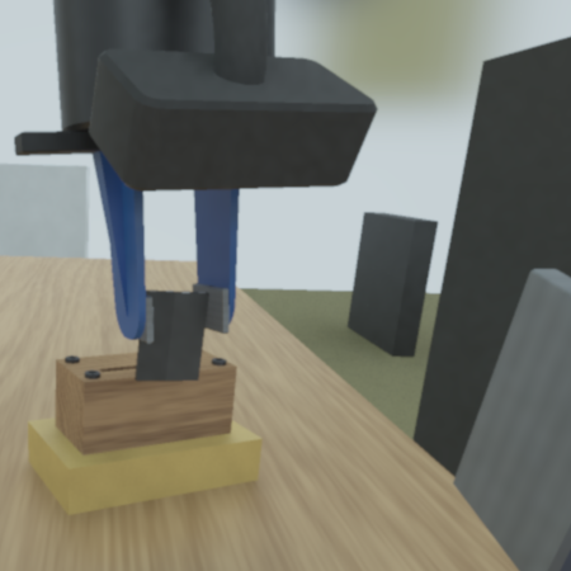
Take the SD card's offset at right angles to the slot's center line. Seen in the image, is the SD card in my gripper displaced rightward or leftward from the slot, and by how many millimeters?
Rightward, 14.4 mm
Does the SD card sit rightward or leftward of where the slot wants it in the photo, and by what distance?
Rightward, 14.4 mm
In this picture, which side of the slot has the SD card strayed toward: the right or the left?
It has strayed toward the right.
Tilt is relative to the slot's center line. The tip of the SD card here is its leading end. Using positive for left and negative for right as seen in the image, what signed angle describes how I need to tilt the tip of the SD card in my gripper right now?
-3°
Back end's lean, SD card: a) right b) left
a
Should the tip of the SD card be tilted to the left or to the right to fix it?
The tip should be tilted to the right.
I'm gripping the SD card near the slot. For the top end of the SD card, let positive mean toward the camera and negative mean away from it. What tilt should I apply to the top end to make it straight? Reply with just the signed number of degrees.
3
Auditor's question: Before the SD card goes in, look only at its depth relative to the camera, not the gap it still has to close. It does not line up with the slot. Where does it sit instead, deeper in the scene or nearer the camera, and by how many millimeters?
Nearer the camera, 34.5 mm
